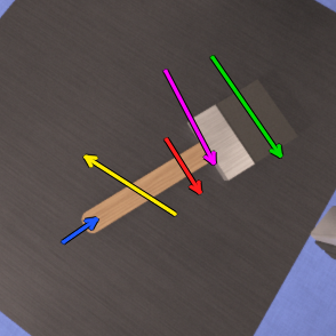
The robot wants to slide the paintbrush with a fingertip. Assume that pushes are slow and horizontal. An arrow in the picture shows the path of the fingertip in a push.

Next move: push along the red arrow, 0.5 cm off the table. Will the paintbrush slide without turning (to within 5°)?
No

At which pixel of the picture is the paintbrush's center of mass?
(207, 150)

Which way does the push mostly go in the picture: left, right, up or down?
down

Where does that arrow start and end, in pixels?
From (166, 139) to (199, 192)
